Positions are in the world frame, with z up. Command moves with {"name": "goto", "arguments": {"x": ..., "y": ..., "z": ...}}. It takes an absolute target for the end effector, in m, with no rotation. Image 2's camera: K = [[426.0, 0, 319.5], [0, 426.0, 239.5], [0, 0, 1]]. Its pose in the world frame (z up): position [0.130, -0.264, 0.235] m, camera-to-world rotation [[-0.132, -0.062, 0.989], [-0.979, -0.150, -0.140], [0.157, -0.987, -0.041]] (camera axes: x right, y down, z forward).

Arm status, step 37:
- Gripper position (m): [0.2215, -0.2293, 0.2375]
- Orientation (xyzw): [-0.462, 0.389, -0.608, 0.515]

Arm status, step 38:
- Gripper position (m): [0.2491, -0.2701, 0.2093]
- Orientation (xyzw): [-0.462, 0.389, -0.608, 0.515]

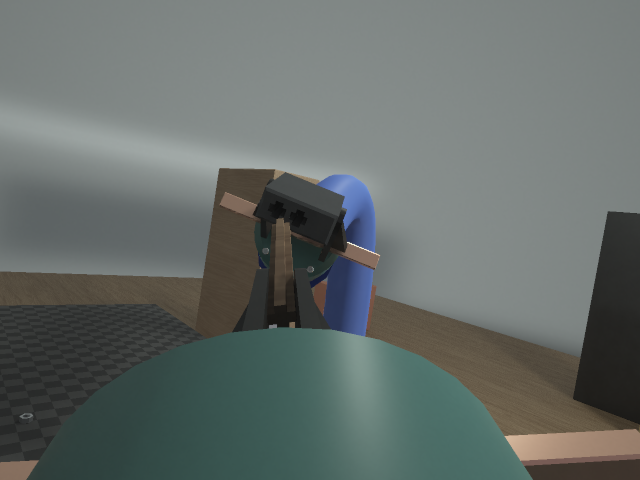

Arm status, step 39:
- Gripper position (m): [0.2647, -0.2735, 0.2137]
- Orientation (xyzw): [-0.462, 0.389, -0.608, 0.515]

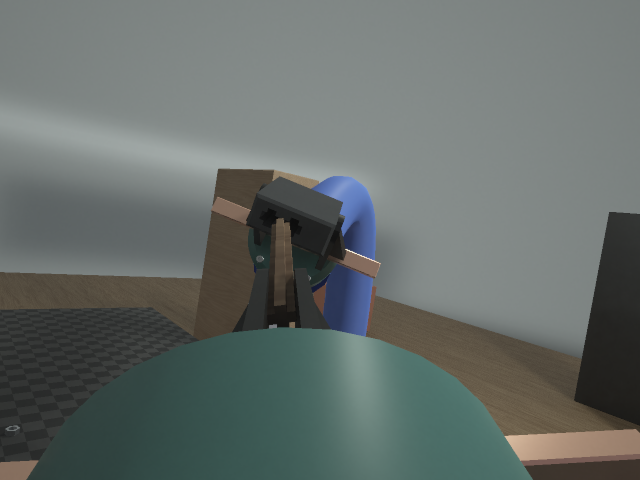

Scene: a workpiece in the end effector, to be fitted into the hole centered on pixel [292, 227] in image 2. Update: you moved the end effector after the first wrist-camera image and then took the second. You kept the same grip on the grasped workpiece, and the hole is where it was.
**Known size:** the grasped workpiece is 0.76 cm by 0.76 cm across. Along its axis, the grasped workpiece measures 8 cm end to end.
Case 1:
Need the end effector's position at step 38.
[0.2491, -0.2701, 0.2093]
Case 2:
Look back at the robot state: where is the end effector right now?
[0.2647, -0.2735, 0.2137]
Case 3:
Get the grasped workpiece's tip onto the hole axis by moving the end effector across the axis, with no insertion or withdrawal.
{"name": "goto", "arguments": {"x": 0.2644, "y": -0.2772, "z": 0.2119}}
